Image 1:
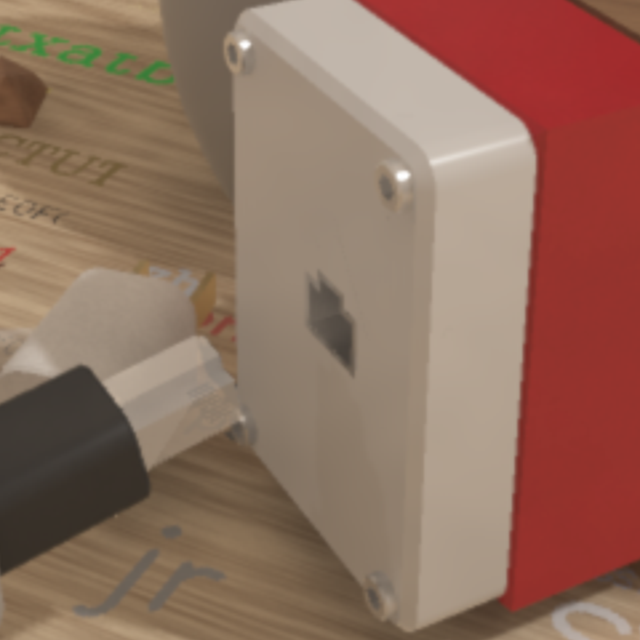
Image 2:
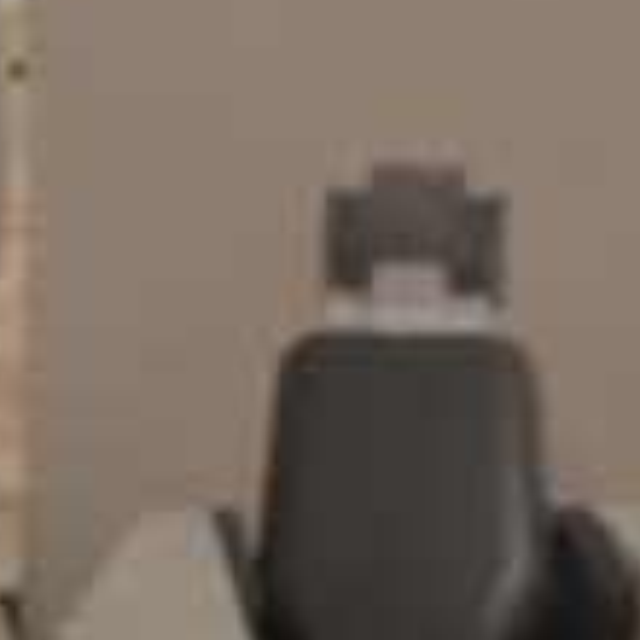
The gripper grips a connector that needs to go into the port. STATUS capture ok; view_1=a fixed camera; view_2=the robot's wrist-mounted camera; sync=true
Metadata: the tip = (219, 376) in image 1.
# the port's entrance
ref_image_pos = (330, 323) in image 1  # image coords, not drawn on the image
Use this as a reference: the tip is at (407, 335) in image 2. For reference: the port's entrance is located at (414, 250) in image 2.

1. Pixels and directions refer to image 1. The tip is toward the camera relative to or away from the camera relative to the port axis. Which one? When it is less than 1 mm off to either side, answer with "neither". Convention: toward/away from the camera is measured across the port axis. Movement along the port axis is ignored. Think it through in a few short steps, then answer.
Tip at (219, 376), port at (330, 323)
Gap along the axis ≈ 16.6 mm
Pushed straight in, it lands at (329, 341)
Its miss has a component of 6.1 px away from the camera
Scale that way ≈ 2.97 px/mm
Offset = 6.1 / 2.97 = 2.1 mm
So: Away
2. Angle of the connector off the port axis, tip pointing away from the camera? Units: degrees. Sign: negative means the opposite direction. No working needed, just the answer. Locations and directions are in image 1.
-6
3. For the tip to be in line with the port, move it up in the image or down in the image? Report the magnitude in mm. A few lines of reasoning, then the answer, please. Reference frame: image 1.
Tip at (219, 376), port at (330, 323)
Gap along the axis ≈ 16.6 mm
Pushed straight in, it lands at (329, 341)
Its miss has a component of 17.0 px down in the image
Scale that way ≈ 7.43 px/mm
Offset = 17.0 / 7.43 = 2.3 mm
So: Up, 2.3 mm
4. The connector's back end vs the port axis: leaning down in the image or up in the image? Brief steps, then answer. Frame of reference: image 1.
Tip at (219, 376)
20 mm back along its center line: (83, 446)
If it were straight, that would be at (77, 420)
The difference has a component of 26.2 px down in the image
At about 7.96 px/mm, that's 26.2 / 7.96 = 3.3 mm
Its back end leans asin(3.3 / 20) = 9° that way, so its tip points up in the image
So: Down
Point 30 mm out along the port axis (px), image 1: (125, 386)
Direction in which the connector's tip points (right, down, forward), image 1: [0.85, -0.37, 0.38]
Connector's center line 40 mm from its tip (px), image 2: (403, 606)
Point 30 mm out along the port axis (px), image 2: (407, 333)
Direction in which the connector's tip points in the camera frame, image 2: [0.14, -0.35, 0.93]
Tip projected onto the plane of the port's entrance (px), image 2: (411, 289)
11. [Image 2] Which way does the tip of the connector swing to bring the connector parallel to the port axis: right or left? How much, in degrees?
Right, 1°
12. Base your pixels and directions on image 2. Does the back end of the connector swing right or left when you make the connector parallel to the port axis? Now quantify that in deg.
Left, 1°
